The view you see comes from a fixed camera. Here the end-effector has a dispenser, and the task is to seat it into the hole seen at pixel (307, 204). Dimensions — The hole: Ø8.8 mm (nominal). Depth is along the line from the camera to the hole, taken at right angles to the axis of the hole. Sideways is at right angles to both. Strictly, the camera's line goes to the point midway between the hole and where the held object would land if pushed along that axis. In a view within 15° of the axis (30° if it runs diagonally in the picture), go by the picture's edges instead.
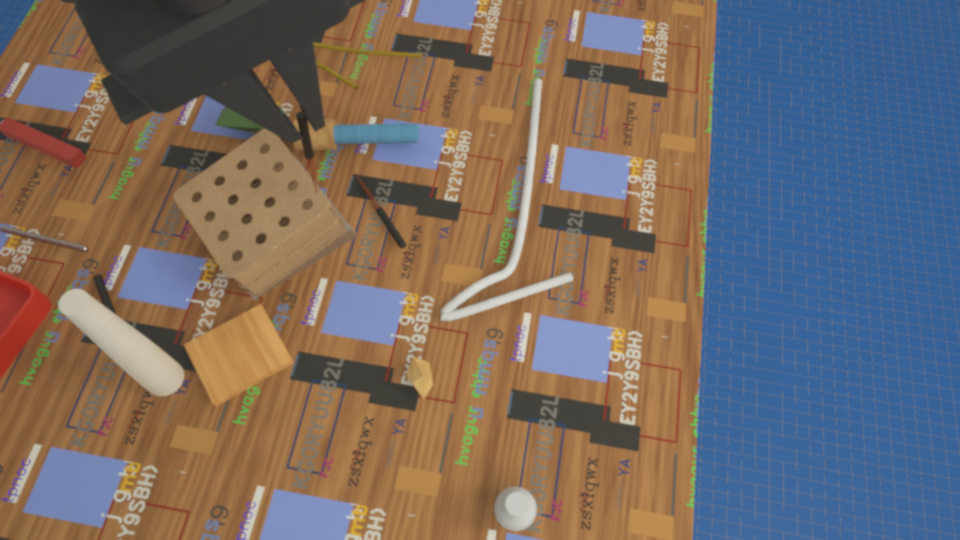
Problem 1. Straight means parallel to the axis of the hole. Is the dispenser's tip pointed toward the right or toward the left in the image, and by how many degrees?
Toward the left, 15.1°

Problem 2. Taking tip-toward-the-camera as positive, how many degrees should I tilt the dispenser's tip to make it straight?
-1.6 degrees

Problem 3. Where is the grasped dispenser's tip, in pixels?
(316, 193)

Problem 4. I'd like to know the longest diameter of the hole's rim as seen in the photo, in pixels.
13 px

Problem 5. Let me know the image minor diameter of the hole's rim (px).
11 px

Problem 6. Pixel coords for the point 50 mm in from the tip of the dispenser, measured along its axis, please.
(307, 145)

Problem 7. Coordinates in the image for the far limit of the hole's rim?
(303, 200)

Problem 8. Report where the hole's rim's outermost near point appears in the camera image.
(310, 208)

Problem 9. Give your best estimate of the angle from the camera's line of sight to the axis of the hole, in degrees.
32.7 degrees

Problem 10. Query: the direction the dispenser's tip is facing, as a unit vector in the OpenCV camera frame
[-0.08, 0.51, 0.86]

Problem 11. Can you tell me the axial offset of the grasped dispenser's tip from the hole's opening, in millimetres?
7 mm

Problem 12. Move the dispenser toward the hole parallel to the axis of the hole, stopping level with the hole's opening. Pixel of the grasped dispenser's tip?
(320, 197)
